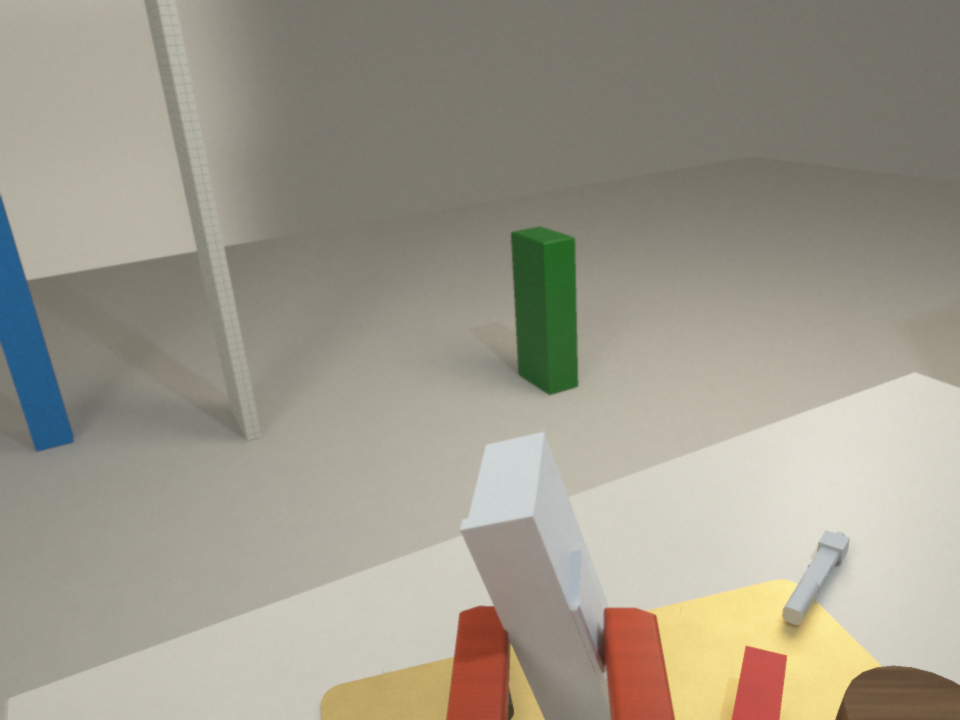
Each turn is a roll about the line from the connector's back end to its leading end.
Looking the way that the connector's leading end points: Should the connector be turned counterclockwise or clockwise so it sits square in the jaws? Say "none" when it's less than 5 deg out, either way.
Clockwise

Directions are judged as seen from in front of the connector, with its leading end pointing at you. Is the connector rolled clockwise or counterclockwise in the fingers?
Clockwise
